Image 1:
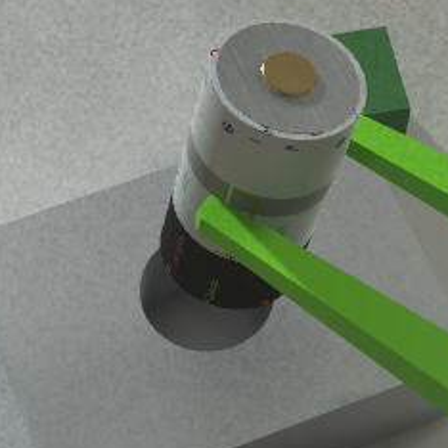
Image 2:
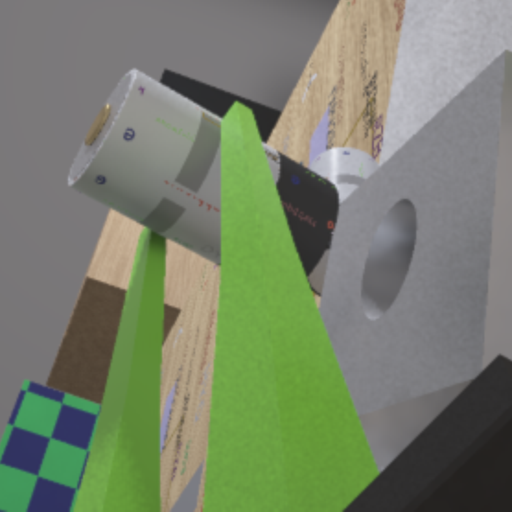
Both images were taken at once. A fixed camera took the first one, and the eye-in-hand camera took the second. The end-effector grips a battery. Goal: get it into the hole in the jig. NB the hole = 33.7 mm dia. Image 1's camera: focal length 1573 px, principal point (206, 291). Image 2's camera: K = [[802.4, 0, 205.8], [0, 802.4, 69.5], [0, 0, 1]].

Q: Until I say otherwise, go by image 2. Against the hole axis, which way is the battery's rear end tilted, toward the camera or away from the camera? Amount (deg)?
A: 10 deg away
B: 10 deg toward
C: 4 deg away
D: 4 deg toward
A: B
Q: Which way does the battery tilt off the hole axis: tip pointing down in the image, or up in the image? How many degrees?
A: down, 9 deg
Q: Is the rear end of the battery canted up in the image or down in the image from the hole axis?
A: up
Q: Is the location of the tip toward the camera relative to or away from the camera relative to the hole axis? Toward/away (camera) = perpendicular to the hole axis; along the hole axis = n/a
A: toward
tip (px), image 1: (229, 251)
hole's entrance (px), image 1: (207, 289)
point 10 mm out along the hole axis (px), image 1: (207, 271)
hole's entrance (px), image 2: (387, 257)
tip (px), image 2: (302, 237)
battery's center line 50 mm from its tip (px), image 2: (138, 147)
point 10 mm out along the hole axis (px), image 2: (353, 245)
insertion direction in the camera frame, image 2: [0.94, 0.35, 0.06]
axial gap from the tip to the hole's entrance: 25 mm
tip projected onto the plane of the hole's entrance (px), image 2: (391, 269)
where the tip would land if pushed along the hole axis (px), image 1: (227, 299)
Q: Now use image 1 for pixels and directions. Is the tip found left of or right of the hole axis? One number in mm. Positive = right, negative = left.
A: 5
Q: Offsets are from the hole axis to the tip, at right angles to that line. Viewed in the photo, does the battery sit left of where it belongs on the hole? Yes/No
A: No
